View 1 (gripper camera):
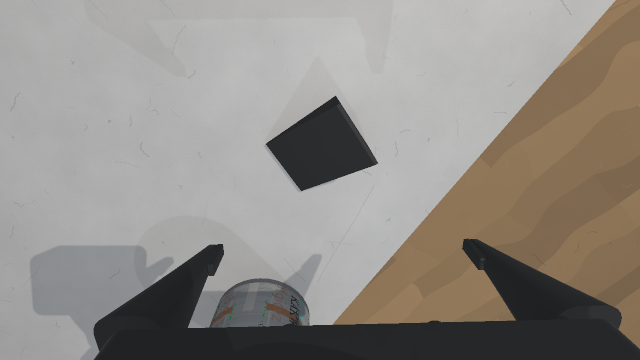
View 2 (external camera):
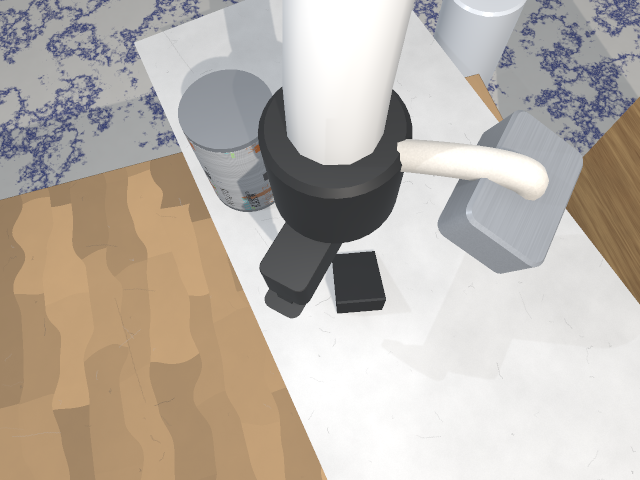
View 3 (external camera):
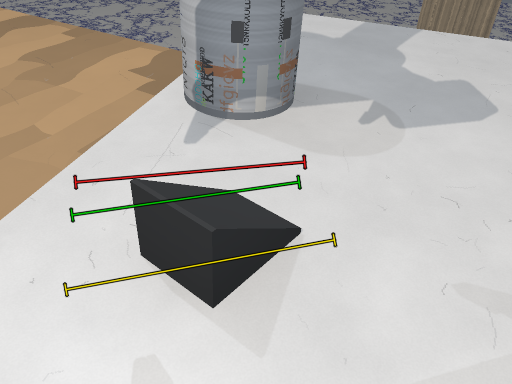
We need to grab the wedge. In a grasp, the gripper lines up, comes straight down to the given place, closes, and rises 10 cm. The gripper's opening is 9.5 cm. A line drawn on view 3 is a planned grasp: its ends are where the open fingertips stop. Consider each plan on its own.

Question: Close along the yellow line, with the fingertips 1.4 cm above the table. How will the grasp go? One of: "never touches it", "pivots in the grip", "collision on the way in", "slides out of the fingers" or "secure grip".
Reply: slides out of the fingers

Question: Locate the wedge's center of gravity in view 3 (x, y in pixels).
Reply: (210, 230)

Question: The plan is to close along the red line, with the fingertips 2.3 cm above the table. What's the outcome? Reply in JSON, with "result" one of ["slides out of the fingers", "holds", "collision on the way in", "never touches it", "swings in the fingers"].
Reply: {"result": "never touches it"}
